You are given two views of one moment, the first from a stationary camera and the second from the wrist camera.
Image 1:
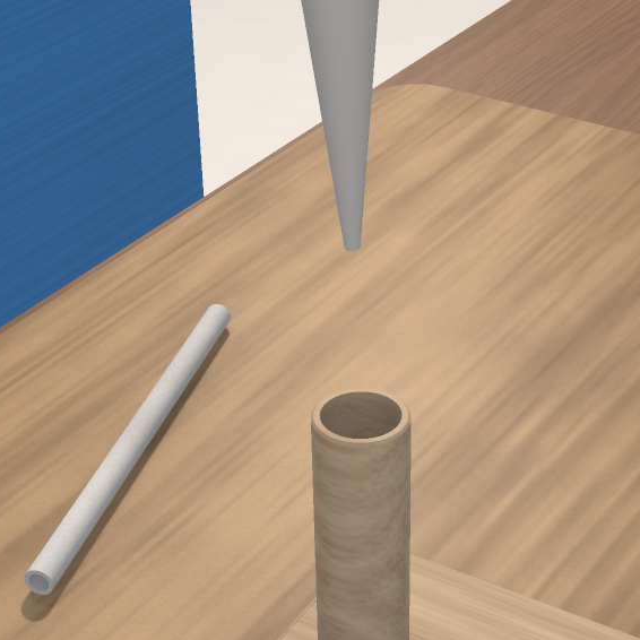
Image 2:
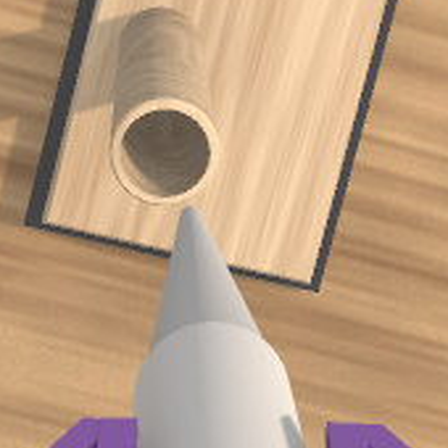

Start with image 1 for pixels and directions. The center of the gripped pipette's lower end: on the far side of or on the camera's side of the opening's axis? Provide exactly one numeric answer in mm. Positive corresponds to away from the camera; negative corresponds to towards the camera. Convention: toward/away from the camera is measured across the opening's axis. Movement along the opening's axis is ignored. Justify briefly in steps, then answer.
Image 1: tip at [352, 247], opening at [360, 414]
Image 2: tip at [190, 215], opening at [164, 153]
Let g be the gap along the axis, d the offset away from image 1's camera, and s the offset to the right in image 1
s ≈ -0.9 mm
In image 1 it looks 24.5 mm out along the axis: 0.82 g + 0.57 d = 24.5
In image 2 it looks 2.6 mm across the axis (right is positive): 0.97 d + 0.25 s = 2.6
Solving: g = 27.9 mm, d = 2.9 mm
=> 2.9

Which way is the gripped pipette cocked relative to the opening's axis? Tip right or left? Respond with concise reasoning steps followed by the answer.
Tip at [352, 247]
30 mm back along its center line: [342, 53]
If it were straight, that would be at [349, 54]
The difference has a component of 6.8 px left
At about 7.33 px/mm, that's 6.8 / 7.33 = 0.9 mm
Its rear end leans asin(0.9 / 30) = 2° that way, so its tip points right
=> right
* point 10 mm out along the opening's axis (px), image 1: [360, 360]
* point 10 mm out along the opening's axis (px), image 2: [166, 178]
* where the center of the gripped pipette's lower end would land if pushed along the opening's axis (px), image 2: [183, 140]
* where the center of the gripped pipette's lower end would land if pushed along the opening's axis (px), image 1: [354, 403]

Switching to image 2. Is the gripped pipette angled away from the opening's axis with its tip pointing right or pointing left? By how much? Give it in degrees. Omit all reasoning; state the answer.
left, 1 degree
